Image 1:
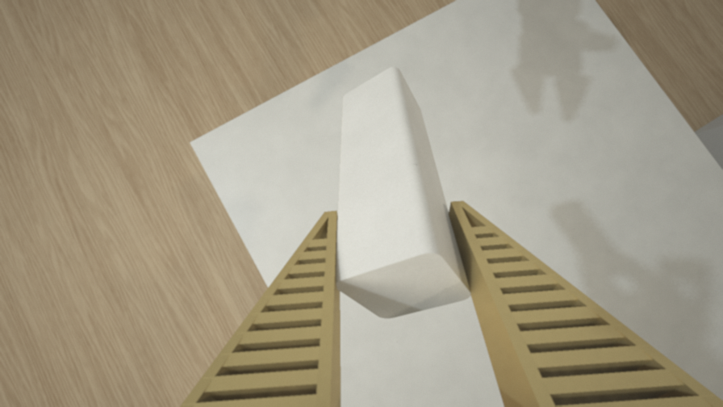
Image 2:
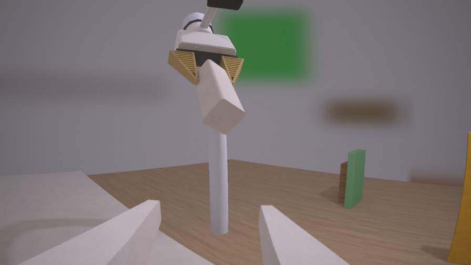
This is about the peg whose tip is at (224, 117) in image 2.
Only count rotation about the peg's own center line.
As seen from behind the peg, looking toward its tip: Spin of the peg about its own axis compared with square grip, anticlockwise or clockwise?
anticlockwise
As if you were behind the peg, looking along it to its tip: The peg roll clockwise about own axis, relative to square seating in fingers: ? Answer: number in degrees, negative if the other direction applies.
-28
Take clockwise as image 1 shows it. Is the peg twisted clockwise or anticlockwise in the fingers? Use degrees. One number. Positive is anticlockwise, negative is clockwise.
+28
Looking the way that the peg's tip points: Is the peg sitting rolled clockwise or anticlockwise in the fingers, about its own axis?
anticlockwise
